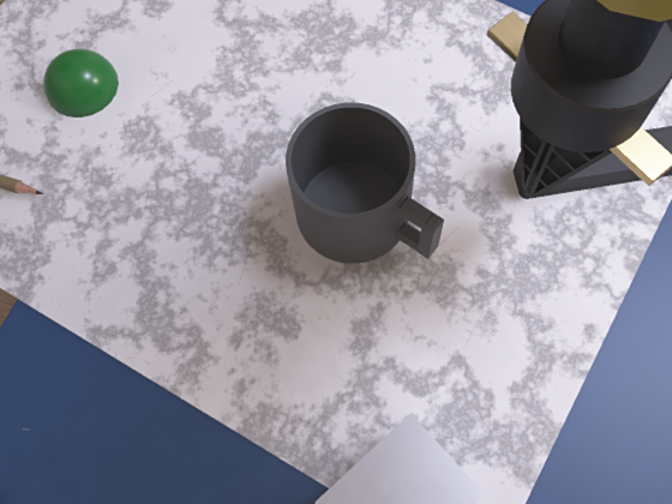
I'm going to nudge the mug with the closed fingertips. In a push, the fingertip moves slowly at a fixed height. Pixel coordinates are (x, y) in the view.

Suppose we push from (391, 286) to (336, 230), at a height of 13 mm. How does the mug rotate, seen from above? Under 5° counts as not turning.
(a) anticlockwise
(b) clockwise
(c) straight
b
